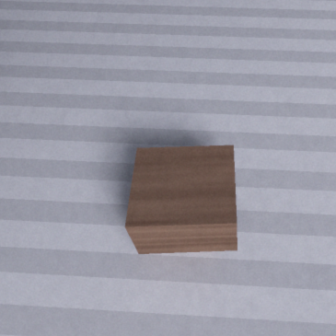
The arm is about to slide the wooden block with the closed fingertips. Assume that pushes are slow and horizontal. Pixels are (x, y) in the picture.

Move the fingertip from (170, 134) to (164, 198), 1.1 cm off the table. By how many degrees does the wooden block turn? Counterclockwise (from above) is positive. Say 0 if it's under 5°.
40
